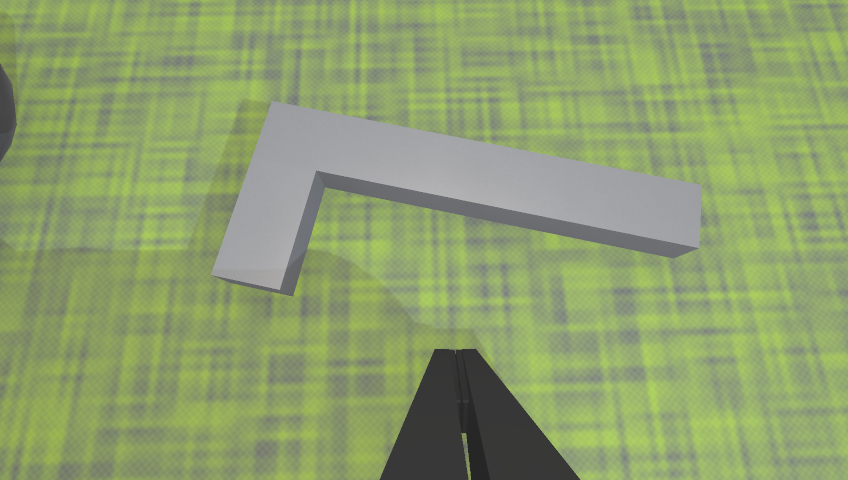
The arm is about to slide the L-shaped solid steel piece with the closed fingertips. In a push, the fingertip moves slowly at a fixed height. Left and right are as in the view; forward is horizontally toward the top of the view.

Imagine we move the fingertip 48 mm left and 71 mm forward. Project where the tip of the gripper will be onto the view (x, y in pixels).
[303, 136]

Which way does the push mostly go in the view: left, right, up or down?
up

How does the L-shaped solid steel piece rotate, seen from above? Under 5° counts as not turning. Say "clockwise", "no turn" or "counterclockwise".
clockwise
